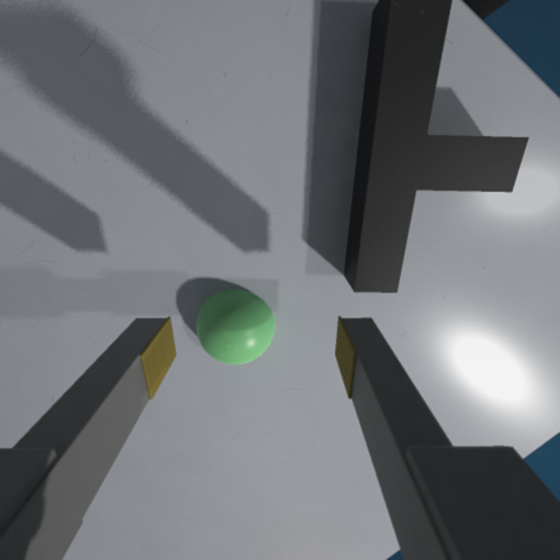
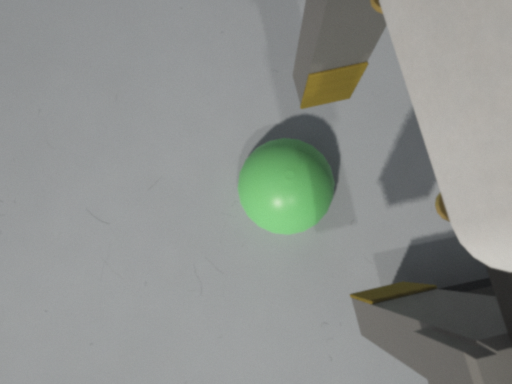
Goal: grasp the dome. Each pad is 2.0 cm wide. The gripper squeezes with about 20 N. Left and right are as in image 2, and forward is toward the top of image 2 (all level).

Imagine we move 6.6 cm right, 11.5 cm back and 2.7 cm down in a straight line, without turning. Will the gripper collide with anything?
Yes
